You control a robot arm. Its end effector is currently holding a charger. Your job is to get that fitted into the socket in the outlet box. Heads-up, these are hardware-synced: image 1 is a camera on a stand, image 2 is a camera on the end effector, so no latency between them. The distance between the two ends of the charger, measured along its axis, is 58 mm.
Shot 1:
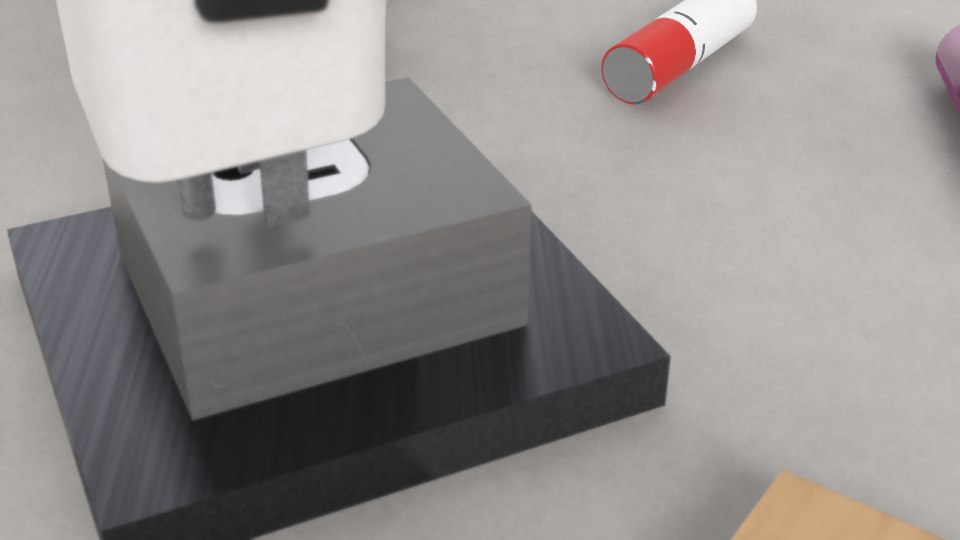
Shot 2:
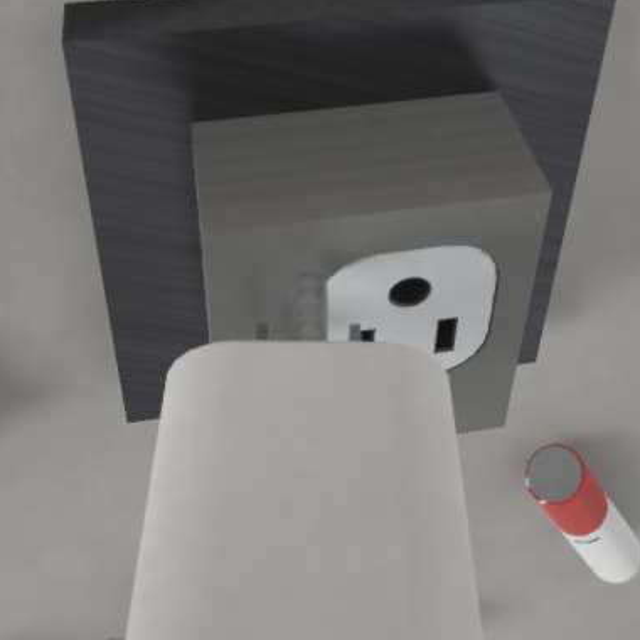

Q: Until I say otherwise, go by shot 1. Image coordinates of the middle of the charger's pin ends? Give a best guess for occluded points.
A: [239, 201]
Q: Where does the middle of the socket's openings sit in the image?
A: [269, 162]
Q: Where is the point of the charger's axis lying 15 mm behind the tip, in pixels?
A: [230, 119]
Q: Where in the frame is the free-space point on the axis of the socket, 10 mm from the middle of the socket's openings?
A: [263, 105]
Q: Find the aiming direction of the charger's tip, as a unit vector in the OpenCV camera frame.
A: [-0.05, 0.71, 0.70]
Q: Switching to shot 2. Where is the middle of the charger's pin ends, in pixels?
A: [308, 311]
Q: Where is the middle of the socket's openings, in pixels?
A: [407, 319]
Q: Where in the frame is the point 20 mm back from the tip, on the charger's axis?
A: [307, 443]
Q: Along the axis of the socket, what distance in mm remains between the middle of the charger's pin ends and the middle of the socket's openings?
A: 3.6 mm
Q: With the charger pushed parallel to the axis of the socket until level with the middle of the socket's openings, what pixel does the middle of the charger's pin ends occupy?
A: [304, 291]
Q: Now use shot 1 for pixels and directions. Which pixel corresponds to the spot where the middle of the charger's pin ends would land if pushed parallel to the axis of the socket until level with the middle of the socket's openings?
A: [241, 222]
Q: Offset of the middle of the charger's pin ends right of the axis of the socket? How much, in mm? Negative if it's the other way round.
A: -5.1
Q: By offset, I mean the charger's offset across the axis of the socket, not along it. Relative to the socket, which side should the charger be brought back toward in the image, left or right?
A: Right
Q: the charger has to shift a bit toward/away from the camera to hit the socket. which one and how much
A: away, 17.1 mm
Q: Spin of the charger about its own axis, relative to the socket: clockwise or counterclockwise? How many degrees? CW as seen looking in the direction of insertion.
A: 0.3 degrees clockwise
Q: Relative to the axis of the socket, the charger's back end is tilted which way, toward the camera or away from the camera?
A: toward
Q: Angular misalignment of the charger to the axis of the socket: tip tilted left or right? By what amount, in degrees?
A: 0.8 degrees left
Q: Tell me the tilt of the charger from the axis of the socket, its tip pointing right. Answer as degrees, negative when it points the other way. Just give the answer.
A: -0.8
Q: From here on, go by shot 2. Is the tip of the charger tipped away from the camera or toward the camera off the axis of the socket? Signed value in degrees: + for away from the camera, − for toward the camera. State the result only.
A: 3.8
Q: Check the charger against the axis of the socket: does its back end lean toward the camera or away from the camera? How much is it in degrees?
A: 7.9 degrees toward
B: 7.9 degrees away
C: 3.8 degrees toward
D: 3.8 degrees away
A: C
